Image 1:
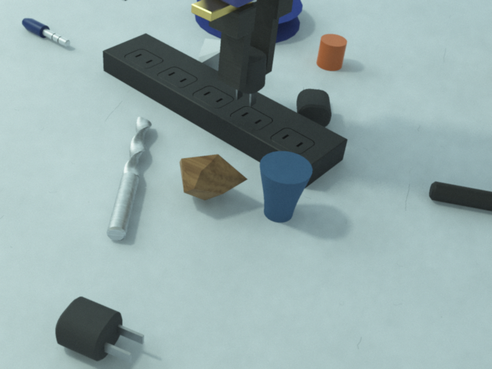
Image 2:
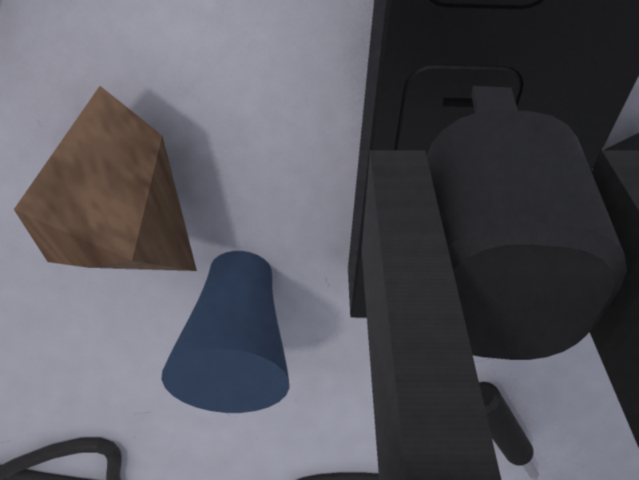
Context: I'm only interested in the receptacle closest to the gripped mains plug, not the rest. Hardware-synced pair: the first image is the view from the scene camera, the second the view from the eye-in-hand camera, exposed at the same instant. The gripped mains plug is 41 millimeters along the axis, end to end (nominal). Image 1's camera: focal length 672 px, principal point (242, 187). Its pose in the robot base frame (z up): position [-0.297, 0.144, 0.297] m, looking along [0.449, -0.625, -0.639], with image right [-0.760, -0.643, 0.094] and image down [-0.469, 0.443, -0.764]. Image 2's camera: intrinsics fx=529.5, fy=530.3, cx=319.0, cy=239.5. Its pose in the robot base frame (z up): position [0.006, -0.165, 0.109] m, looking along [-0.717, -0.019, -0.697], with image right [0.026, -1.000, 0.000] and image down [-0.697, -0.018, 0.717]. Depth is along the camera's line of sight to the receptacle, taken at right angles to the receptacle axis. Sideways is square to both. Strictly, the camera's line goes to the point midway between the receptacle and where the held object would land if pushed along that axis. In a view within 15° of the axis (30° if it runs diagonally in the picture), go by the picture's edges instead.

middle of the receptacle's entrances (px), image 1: (251, 118)
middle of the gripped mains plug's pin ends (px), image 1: (245, 101)
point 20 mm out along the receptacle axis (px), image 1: (254, 94)
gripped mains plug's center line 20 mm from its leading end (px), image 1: (246, 79)
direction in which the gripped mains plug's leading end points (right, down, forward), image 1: [-0.03, 0.71, 0.70]
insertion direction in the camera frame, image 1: [-0.09, 0.76, 0.64]
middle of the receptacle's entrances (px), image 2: (453, 130)
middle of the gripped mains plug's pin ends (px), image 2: (482, 121)
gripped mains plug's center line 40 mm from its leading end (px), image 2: (516, 300)
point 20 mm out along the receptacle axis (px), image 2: (473, 196)
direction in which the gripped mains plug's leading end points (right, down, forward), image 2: [0.11, -0.71, 0.69]
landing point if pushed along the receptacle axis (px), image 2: (471, 93)
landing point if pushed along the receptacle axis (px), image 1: (244, 112)
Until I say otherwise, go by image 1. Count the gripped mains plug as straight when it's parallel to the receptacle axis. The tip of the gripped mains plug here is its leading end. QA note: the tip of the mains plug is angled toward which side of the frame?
Right
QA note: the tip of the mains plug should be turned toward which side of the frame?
Left
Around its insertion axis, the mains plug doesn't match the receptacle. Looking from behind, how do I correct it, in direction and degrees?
Clockwise by 2°
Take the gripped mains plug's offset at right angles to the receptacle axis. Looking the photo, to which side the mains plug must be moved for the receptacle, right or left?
Right
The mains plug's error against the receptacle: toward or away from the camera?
Away
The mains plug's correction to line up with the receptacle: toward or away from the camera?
Toward
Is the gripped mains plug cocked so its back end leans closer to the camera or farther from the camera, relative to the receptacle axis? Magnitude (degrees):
closer, 5°
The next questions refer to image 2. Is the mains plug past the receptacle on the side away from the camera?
No
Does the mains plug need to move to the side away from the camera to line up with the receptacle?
Yes
